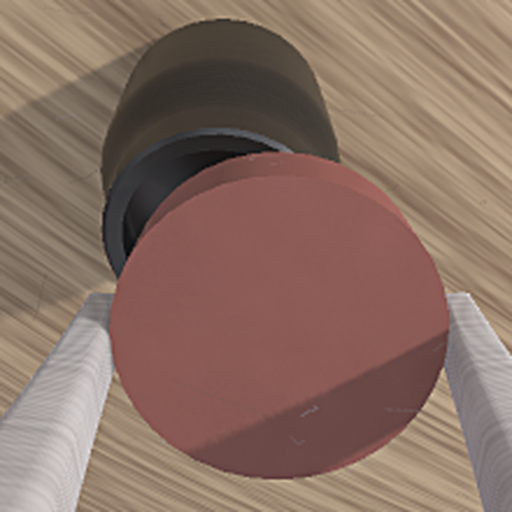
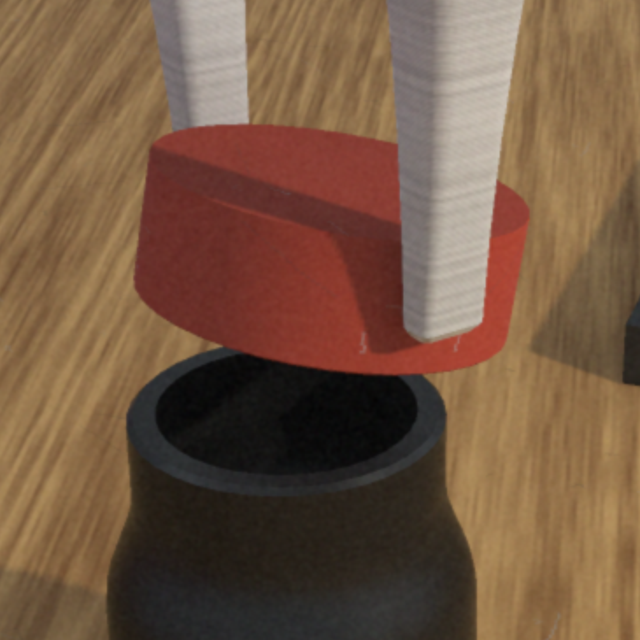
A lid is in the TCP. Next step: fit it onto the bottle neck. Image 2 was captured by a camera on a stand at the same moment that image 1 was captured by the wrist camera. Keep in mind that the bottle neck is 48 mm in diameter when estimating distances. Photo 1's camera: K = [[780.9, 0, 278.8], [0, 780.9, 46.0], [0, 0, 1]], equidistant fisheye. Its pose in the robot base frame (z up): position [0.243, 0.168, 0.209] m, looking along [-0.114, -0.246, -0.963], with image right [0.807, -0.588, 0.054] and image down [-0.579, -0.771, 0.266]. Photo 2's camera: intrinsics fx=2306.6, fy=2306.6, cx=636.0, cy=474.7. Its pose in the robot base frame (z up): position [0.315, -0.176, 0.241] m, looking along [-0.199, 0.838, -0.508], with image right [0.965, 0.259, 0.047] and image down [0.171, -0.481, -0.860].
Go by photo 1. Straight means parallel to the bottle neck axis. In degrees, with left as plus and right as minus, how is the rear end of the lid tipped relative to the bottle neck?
+2°

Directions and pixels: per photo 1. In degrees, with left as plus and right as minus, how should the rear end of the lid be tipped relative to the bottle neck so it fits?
-2°

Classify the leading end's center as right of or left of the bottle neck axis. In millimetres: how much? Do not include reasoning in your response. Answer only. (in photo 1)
10.9 mm right

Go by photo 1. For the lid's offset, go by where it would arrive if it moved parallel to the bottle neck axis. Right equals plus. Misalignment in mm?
10.9 mm

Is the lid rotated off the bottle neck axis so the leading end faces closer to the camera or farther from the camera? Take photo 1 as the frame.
farther

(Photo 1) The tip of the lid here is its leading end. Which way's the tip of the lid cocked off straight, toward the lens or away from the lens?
Away

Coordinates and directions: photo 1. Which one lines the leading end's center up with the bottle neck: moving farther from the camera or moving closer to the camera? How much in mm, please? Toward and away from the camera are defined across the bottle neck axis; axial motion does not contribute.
0.1 mm closer

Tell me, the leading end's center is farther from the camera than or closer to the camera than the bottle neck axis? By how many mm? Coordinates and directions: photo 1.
0.1 mm farther

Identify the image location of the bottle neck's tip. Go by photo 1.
[218, 239]

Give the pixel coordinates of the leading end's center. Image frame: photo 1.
[277, 297]

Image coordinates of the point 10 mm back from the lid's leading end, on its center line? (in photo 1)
[278, 319]

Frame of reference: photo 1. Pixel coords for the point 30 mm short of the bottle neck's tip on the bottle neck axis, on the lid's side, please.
[215, 325]

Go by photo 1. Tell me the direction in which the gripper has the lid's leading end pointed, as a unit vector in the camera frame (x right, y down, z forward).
[-0.02, -0.05, 1.00]

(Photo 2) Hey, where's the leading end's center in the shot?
[322, 306]

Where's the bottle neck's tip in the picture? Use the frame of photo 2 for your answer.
[287, 408]

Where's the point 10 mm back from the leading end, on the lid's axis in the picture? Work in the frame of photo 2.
[333, 240]

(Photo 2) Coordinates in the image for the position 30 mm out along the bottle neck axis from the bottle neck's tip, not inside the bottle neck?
[281, 227]

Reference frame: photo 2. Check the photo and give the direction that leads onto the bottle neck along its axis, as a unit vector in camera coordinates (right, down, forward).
[-0.05, 0.86, 0.51]

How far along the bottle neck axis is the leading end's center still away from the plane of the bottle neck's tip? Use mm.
21.8 mm

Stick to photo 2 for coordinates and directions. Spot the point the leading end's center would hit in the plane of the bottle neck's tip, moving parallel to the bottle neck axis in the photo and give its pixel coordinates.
[325, 438]

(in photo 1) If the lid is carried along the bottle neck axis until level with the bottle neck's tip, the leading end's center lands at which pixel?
[272, 238]

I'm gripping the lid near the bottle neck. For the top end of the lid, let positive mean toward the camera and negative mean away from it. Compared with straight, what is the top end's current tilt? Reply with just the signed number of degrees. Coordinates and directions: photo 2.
-8

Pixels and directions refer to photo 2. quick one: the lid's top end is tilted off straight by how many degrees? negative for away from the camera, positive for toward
-8°
